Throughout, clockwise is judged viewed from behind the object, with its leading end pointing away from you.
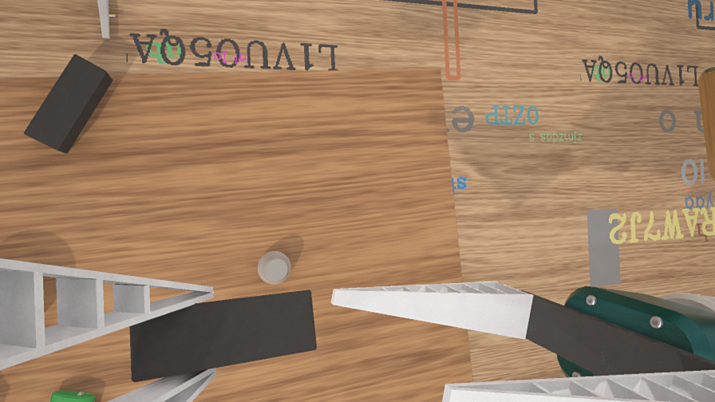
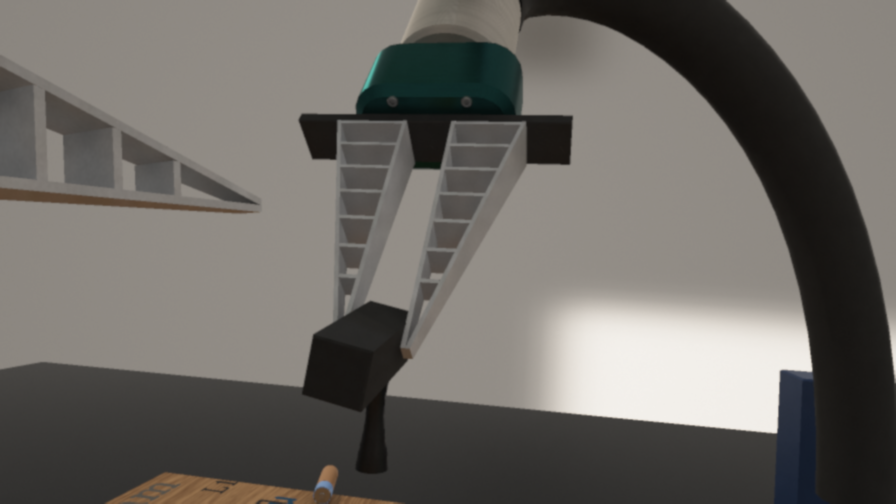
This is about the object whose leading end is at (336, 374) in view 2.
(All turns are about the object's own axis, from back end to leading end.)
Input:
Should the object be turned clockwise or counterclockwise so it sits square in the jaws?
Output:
clockwise
